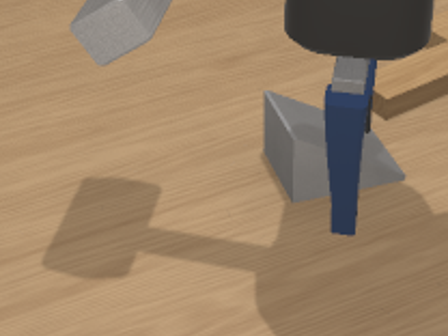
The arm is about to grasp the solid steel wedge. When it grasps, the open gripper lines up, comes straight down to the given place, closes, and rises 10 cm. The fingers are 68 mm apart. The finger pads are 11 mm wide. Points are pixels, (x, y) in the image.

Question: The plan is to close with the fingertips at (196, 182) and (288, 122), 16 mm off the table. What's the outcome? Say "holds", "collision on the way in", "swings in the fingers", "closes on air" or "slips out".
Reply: collision on the way in
